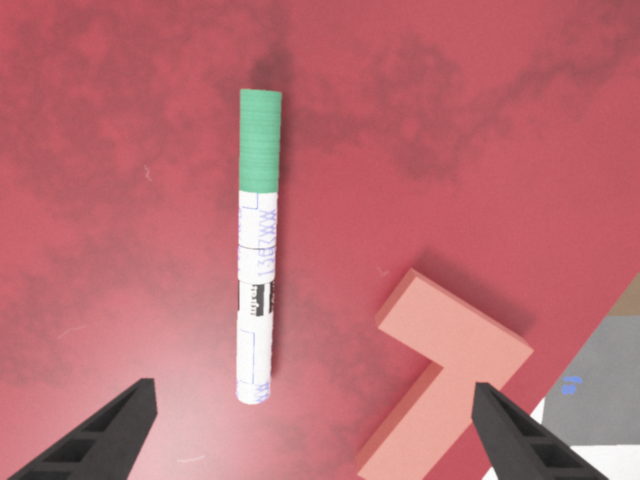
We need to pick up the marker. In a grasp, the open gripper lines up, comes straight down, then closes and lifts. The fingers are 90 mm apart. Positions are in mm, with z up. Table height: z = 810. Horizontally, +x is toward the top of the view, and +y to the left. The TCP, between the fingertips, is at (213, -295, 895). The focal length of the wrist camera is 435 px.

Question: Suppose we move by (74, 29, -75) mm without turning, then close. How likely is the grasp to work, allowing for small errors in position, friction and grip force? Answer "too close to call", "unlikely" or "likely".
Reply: too close to call
